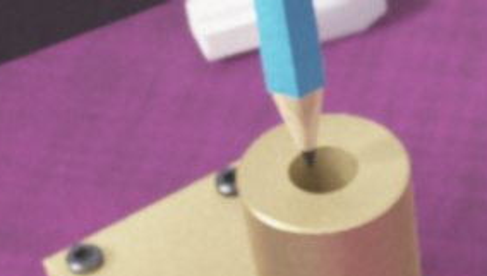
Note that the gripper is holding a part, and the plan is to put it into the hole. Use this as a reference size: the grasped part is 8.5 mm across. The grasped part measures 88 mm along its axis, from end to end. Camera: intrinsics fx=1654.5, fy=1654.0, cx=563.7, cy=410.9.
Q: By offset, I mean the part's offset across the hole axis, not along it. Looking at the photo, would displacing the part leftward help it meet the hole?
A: No
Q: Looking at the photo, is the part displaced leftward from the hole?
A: Yes
